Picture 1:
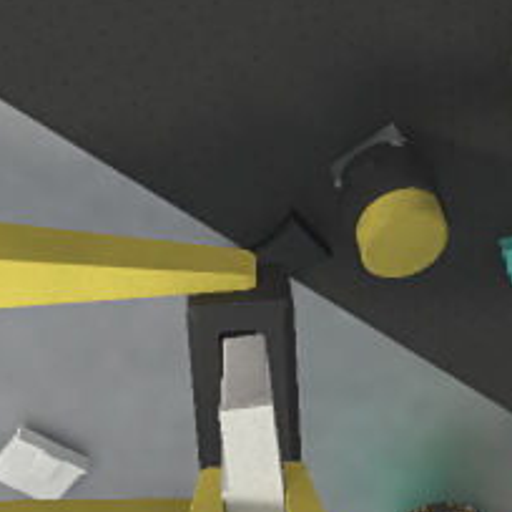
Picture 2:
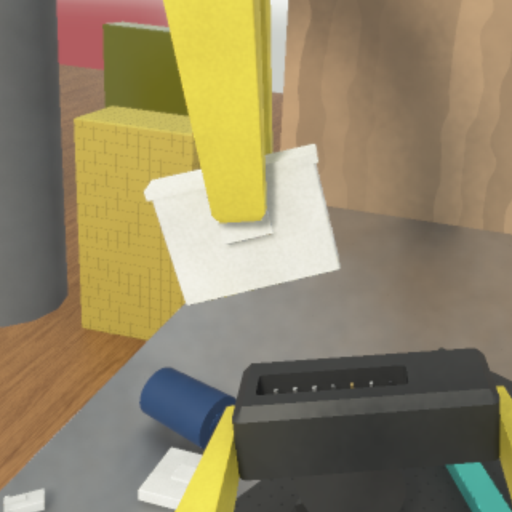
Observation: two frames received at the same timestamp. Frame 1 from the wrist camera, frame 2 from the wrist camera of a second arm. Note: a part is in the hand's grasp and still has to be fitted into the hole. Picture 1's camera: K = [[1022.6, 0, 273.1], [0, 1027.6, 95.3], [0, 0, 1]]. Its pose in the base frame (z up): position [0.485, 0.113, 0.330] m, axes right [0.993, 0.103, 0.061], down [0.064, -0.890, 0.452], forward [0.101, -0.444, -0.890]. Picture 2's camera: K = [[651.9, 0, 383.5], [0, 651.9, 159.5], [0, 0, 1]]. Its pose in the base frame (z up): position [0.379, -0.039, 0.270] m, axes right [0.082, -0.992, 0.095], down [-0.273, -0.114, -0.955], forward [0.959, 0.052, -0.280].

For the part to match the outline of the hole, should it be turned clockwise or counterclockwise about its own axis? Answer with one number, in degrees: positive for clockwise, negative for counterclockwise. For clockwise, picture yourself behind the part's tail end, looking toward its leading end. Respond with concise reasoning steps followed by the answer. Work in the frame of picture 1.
Across its leading end, its midline runs from [235, 431] to [276, 425]
Matched to the hole, that would run from [235, 430] to [276, 427]
So it's rolled about 4° counterclockwise
Answer: 4

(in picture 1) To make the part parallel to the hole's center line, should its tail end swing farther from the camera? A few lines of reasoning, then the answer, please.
If it were straight, the part would be seen about 37° from end-on
It's seen about 28° from end-on
Its tail end leans 37 - 28 = 9° closer to the camera, so its leading end points farther from the camera
Answer: Yes

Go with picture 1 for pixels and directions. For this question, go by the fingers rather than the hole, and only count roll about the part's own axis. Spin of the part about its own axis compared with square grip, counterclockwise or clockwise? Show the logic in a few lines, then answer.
Across its leading end, its midline runs from [235, 431] to [276, 425]
Square in the fingers, that would run from [235, 430] to [276, 427]
So it's rolled about 4° counterclockwise
Answer: Counterclockwise

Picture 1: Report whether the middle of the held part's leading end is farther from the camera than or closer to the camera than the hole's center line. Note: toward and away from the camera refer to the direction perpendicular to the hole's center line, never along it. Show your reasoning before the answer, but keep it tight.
Picture 1: leading end at [255, 428], hole at [242, 406]
Picture 2: leading end at [264, 280], hole at [332, 379]
Let g be the gap along the axis, d the offset away from picture 1's camera, and s the offset to the right in picture 1
s ≈ 2.0 mm
In picture 1 it looks 3.6 mm out along the axis: 0.59 g + 0.81 d - 0.01 s = 3.6
In picture 2 it looks 21.2 mm out along the axis: 0.82 g - 0.03 d + 0.57 s = 21.2
Solving: g = 24.0 mm, d = -13.0 mm
Answer: Closer

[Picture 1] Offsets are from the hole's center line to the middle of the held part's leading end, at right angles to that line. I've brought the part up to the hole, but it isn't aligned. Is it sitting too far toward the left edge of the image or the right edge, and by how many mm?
The right edge, 2.0 mm
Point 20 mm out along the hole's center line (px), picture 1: [247, 478]
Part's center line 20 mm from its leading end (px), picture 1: [259, 497]
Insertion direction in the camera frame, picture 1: [-0.06, -0.33, 0.94]
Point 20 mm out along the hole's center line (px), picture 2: [326, 297]
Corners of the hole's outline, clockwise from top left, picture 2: [259, 375], [405, 364], [408, 384], [255, 395]
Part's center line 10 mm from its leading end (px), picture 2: [252, 238]
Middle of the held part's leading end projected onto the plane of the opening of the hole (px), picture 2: [274, 378]
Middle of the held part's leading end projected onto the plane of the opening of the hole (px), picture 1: [249, 347]

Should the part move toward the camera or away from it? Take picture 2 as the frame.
toward
